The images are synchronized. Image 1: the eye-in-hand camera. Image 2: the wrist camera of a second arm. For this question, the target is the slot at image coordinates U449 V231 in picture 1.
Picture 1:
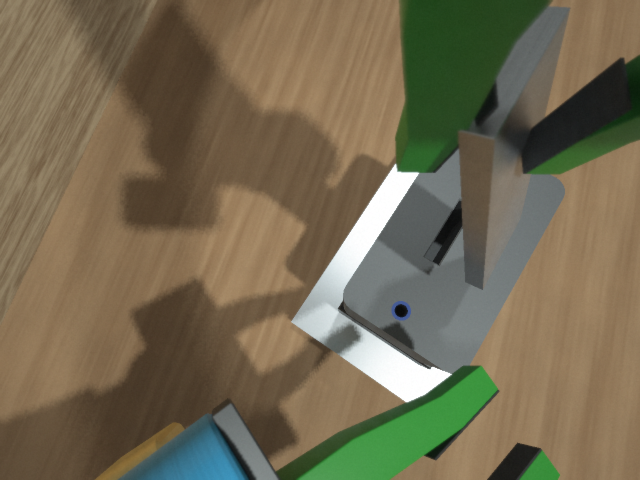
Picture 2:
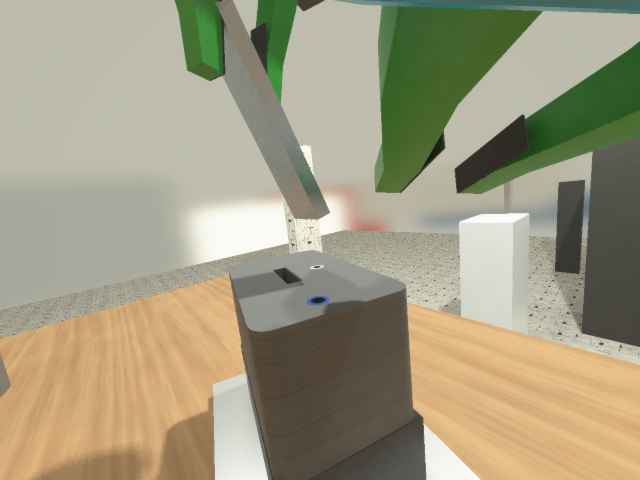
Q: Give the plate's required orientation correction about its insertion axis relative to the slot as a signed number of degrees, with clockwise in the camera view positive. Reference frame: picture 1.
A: 2°
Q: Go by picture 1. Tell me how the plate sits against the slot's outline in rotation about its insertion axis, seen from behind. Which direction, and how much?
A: Counterclockwise, 2 degrees
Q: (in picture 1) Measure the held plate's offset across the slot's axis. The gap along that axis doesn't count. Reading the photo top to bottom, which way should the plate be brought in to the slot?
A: Toward the top
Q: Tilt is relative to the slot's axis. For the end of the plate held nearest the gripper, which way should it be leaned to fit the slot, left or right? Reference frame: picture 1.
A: right
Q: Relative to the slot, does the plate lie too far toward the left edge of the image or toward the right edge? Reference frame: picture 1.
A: It lies too far toward the right edge.
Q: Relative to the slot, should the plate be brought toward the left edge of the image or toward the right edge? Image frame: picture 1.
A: It should be brought toward the left edge.
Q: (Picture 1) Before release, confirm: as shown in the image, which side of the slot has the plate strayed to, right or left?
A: Right
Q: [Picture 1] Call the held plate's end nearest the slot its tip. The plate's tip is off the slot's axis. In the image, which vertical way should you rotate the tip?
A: Up
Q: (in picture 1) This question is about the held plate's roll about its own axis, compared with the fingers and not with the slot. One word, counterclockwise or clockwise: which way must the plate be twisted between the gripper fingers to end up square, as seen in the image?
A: counterclockwise
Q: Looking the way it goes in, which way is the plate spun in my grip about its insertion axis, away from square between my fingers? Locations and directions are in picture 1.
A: Clockwise
